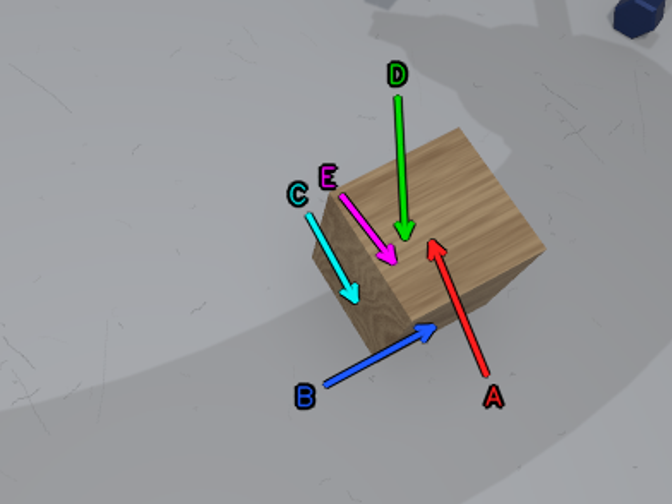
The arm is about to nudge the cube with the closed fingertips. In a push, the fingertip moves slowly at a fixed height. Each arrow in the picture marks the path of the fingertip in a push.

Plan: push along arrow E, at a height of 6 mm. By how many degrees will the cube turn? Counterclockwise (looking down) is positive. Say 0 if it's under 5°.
0
